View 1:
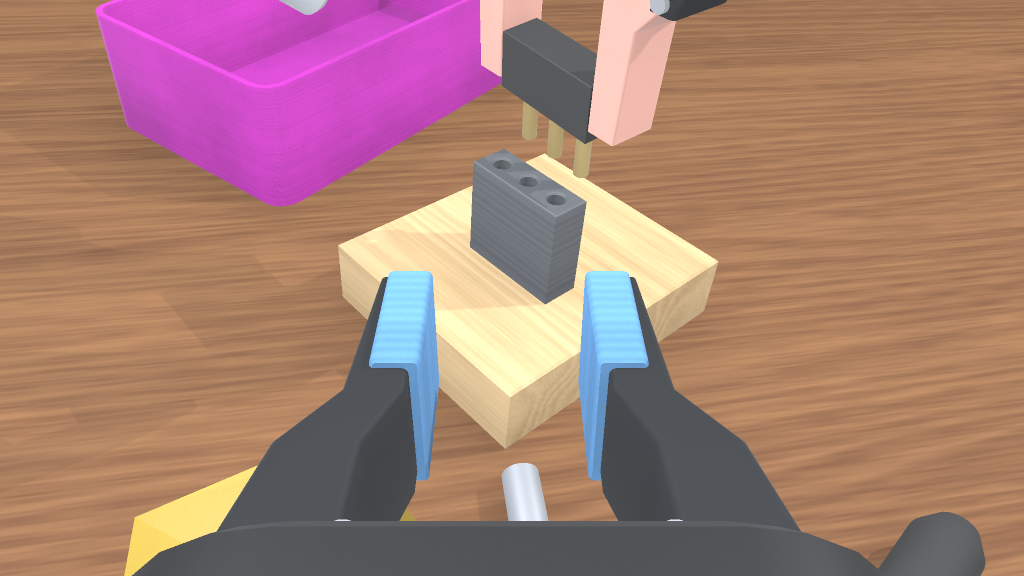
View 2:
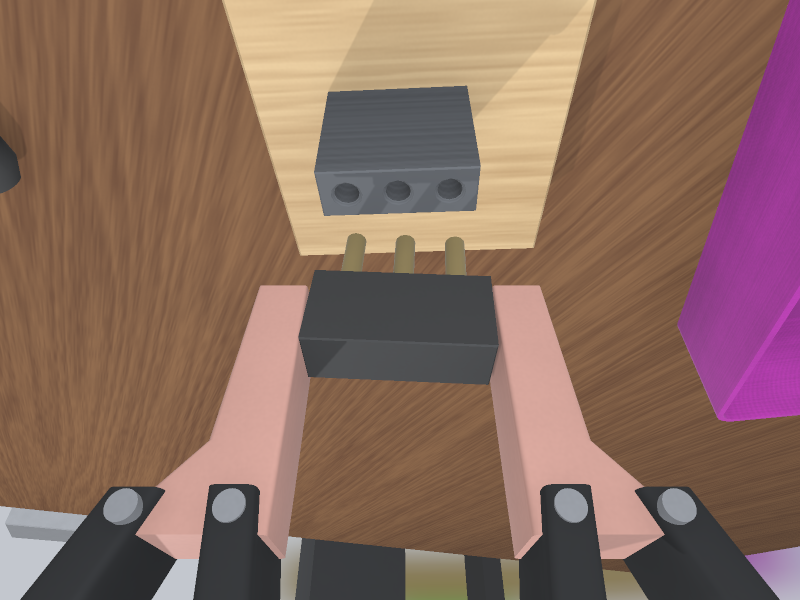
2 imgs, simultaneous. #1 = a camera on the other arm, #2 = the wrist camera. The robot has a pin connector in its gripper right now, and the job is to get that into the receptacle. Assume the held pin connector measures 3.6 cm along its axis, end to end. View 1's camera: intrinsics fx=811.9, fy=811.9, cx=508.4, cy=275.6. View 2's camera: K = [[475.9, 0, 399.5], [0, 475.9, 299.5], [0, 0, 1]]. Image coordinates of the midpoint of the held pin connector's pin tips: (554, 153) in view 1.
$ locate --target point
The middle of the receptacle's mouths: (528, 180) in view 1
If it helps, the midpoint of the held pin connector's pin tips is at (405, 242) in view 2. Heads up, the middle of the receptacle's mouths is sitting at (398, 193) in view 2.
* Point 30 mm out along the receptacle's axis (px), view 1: (537, 91)
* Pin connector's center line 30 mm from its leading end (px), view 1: (561, 69)
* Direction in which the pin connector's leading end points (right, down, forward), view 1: [-0.02, 0.69, 0.72]
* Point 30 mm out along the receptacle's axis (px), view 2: (398, 294)
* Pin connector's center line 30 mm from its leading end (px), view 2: (399, 338)
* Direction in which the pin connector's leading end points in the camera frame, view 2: [0.05, -0.73, 0.68]
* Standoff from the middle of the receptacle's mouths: 4 mm
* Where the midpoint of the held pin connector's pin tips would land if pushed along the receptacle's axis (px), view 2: (405, 229)
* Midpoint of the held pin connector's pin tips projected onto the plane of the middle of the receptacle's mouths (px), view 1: (552, 166)
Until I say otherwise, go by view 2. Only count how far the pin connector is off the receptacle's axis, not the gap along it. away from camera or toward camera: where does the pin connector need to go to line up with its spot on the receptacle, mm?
toward camera, 12 mm
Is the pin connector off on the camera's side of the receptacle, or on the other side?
the other side
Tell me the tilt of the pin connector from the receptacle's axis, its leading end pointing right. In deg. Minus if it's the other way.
3
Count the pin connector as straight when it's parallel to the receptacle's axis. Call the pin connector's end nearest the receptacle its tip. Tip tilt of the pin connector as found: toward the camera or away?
As found, the tip is tilted 5° away from the camera.
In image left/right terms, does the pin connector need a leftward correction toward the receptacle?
Yes
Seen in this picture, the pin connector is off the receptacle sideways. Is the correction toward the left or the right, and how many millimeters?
Toward the left, 2 mm
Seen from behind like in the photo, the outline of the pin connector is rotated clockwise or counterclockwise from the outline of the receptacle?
clockwise
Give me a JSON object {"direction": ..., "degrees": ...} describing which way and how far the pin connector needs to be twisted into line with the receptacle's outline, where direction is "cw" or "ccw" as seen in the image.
{"direction": "ccw", "degrees": 3}
